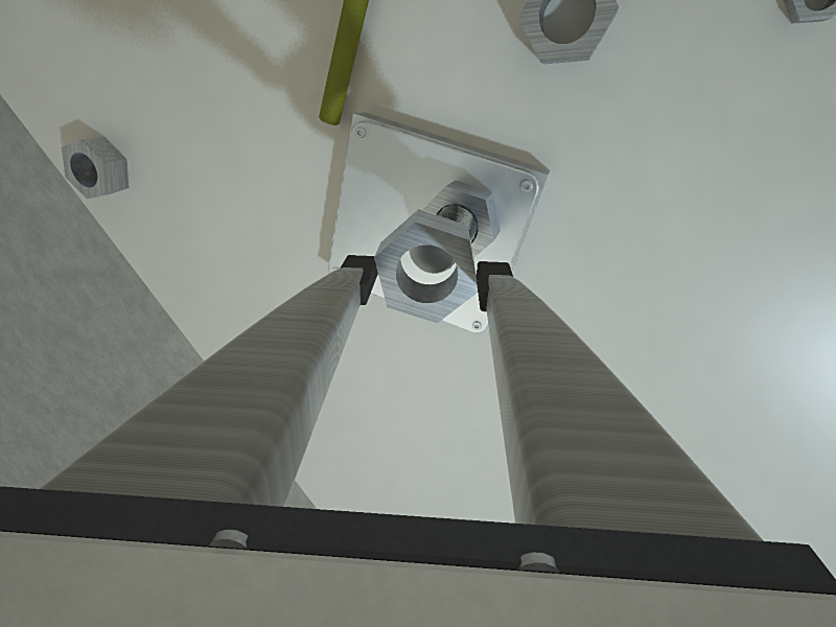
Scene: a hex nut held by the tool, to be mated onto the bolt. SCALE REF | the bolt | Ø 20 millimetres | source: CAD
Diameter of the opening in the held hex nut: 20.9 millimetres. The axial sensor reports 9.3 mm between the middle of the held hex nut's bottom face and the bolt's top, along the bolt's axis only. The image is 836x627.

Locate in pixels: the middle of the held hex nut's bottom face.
(428, 258)

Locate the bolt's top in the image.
(431, 250)

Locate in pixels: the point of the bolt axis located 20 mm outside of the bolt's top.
(414, 267)

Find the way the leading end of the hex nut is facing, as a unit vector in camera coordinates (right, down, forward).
[0.06, -0.44, 0.90]

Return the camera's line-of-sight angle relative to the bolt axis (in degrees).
24.1°

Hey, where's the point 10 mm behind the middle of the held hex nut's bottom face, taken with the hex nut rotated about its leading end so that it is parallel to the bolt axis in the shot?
(420, 266)

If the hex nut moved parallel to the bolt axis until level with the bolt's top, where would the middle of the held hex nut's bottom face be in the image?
(436, 250)

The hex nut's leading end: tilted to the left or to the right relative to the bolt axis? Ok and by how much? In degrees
Left, 14.9°

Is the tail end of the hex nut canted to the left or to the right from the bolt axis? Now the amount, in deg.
Right, 14.9°

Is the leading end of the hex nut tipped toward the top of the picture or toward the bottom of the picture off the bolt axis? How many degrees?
Up, 0.8°

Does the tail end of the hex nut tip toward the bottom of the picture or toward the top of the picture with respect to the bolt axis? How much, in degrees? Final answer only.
Down, 0.8°
